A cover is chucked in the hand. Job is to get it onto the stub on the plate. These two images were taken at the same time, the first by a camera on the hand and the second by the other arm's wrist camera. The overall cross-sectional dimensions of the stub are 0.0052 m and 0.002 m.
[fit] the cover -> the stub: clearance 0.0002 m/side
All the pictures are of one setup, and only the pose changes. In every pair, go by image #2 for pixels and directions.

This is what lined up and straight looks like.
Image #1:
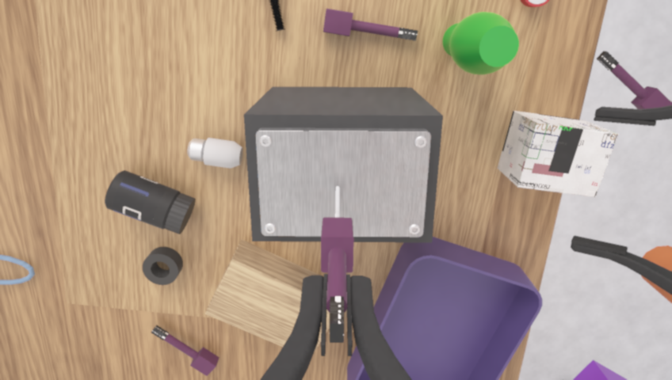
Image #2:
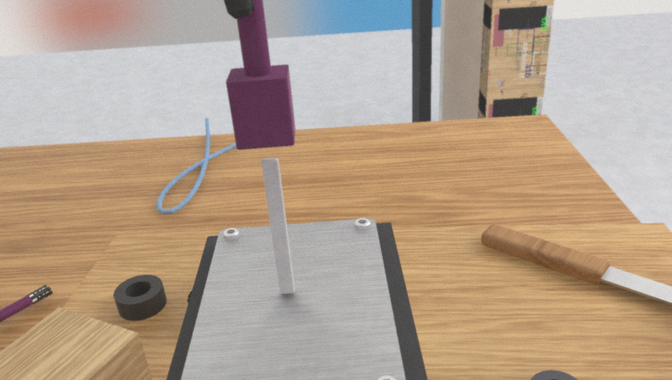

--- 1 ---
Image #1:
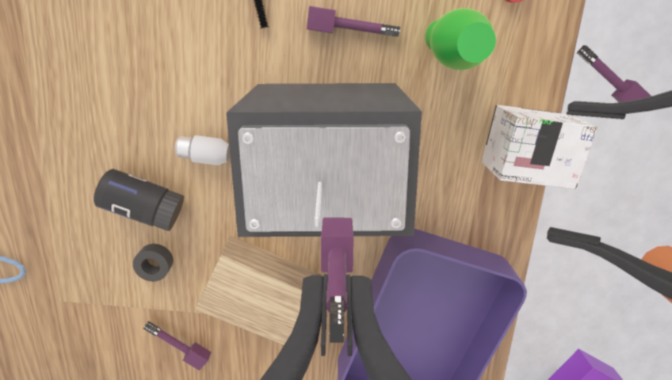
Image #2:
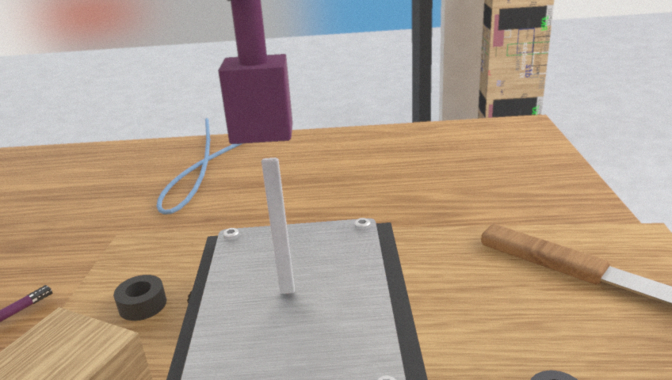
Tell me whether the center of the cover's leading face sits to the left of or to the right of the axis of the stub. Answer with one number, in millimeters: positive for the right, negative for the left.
-1.2
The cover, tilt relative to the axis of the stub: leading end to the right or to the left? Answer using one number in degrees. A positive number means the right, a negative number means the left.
-1
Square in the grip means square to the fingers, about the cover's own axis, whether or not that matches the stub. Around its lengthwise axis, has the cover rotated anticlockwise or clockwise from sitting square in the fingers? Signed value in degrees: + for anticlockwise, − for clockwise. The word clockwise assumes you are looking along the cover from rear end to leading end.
0
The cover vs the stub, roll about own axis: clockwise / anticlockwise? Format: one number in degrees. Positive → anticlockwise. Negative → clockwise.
-1
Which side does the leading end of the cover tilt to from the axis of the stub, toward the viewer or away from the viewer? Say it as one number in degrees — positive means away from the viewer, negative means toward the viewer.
-1
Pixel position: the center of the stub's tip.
(269,158)

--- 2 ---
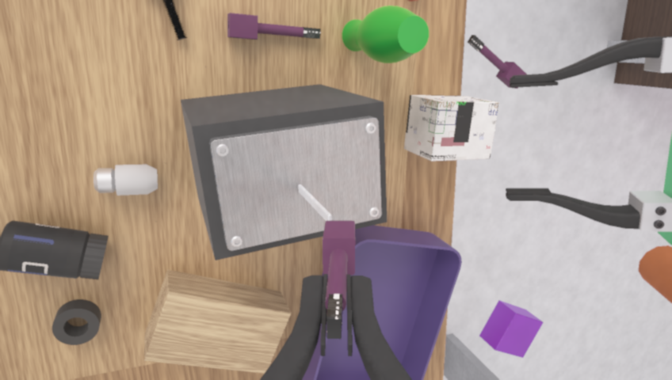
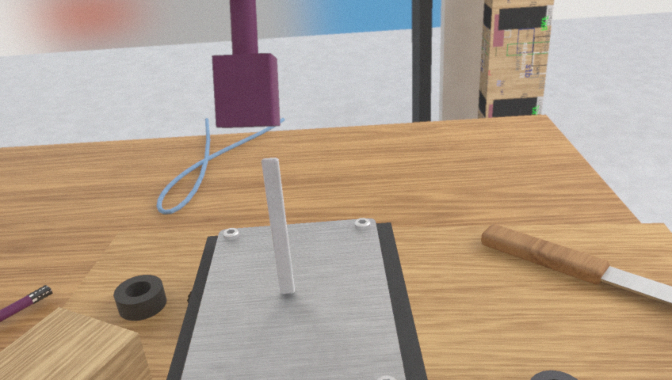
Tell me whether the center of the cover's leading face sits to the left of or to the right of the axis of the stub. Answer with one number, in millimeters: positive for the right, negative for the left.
-4.6
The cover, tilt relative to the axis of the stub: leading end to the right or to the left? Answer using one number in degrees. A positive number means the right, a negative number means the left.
-5
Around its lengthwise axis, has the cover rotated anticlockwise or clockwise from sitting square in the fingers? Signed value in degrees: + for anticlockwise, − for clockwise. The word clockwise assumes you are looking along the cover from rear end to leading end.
0
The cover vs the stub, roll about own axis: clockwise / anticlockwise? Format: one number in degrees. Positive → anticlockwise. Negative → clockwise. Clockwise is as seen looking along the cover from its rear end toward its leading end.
-4
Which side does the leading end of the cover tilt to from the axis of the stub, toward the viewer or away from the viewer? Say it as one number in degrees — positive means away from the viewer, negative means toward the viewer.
-22
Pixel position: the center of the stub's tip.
(269,158)

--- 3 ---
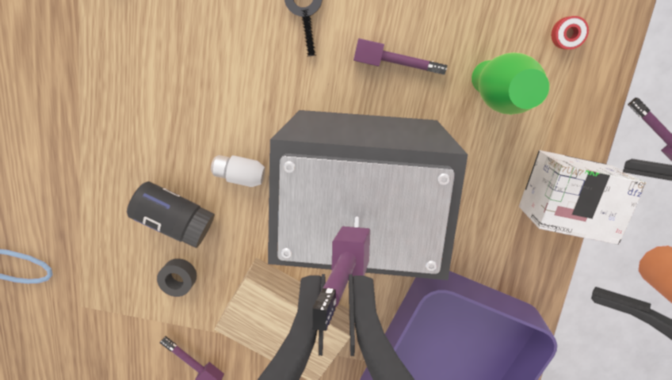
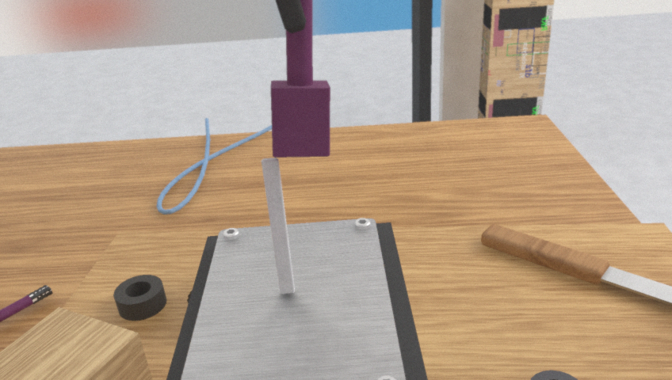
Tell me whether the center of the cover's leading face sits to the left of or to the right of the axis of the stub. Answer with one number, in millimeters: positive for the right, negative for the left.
+9.4
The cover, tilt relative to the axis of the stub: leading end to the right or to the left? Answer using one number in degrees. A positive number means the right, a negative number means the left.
-5
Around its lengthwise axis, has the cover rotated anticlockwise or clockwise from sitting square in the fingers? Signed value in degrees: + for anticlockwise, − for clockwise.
-1
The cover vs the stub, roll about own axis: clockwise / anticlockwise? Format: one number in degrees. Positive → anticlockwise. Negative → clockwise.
+3
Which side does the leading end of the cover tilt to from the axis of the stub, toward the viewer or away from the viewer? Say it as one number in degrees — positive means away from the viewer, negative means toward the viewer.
-8
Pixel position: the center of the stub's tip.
(269,158)

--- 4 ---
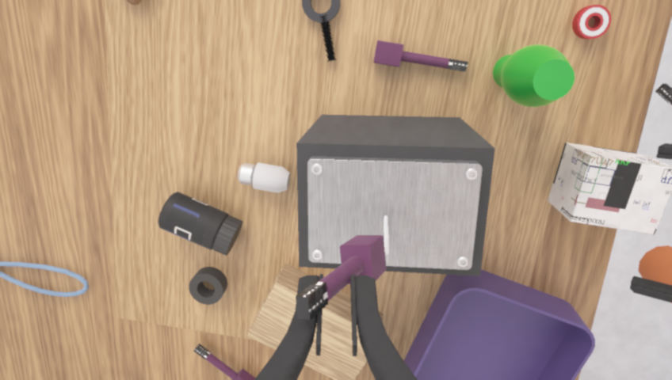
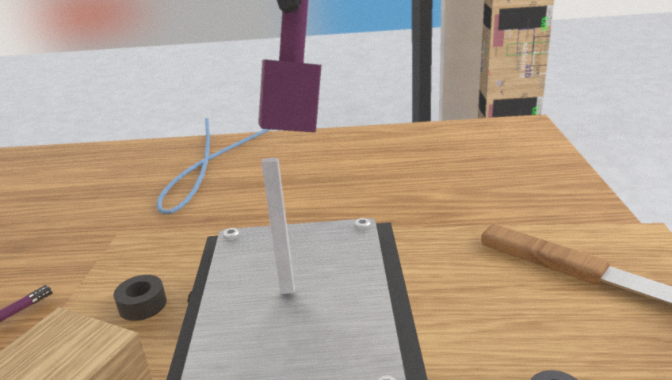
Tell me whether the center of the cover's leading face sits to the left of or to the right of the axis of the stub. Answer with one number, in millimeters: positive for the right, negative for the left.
+6.1
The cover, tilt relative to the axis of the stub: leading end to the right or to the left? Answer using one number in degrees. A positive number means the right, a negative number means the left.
-11
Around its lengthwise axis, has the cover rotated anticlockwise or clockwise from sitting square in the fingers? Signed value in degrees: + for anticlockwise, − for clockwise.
+6
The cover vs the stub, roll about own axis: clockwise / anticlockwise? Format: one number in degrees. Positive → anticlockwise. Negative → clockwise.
+9
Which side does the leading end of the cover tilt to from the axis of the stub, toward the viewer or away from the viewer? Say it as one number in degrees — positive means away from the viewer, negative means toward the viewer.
-16
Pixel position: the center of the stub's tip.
(269,158)

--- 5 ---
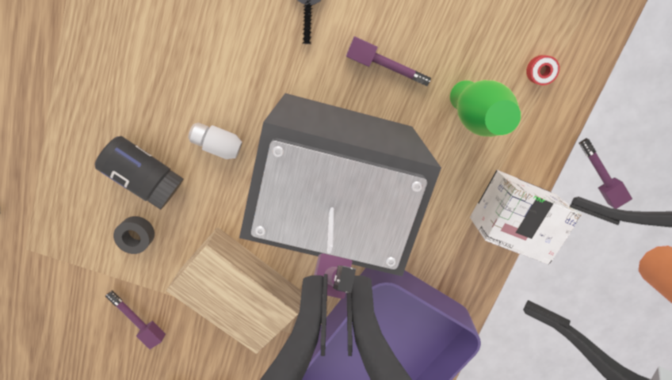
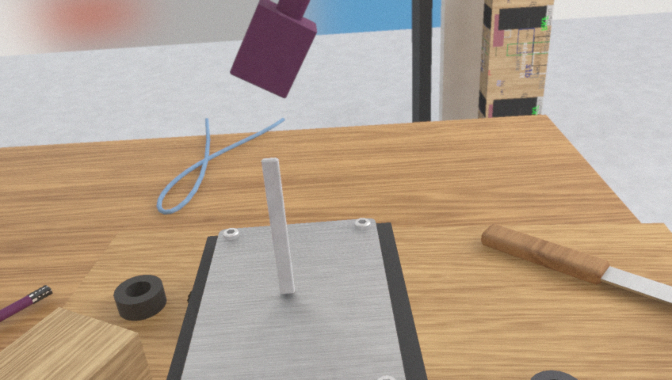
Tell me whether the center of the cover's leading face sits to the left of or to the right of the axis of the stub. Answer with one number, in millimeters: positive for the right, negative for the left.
0.0
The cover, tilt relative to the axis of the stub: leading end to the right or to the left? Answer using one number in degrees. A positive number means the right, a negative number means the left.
-30
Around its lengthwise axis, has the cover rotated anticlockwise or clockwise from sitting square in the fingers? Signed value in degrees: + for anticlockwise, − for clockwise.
-12
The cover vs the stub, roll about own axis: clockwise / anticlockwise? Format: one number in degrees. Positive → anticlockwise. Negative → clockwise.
+1
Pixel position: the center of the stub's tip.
(269,158)
